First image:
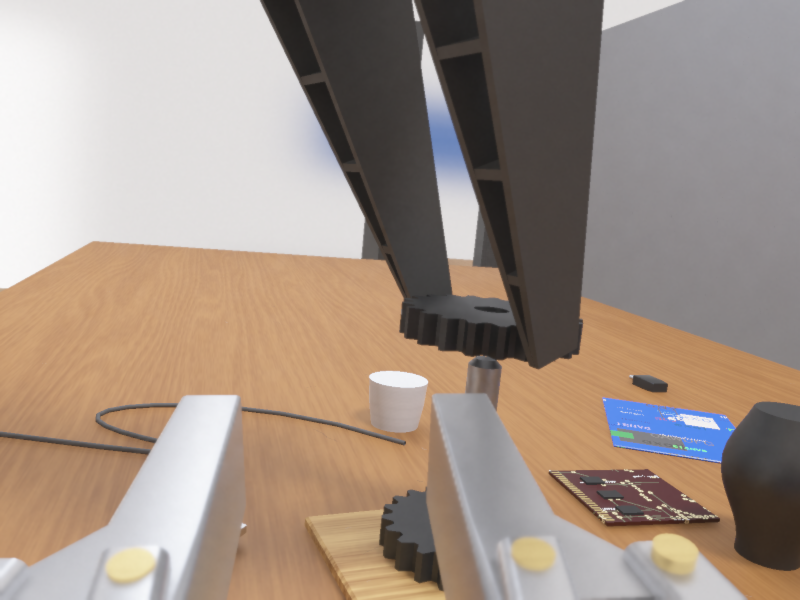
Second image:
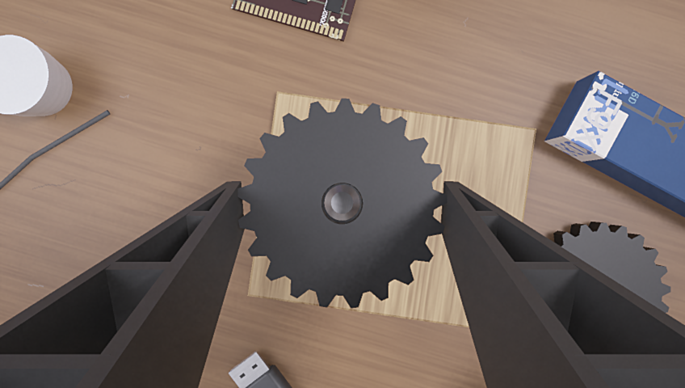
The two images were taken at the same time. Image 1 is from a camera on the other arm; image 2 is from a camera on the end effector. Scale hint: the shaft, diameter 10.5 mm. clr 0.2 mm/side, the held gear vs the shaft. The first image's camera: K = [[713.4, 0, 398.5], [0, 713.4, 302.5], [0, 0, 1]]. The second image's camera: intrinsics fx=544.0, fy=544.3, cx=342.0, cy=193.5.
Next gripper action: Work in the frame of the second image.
It's lined up and straight, so slide it straight on.
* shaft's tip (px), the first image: (485, 358)
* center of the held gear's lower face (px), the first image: (488, 339)
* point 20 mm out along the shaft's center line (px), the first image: (493, 295)
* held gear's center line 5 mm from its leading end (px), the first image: (490, 323)
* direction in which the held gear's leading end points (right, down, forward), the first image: [-0.09, 0.98, 0.16]
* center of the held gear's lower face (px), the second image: (342, 202)
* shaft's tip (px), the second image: (342, 202)
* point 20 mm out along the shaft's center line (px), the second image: (342, 203)
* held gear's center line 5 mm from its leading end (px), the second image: (342, 203)
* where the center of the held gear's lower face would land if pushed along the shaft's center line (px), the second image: (342, 202)
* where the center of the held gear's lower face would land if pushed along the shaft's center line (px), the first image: (485, 358)
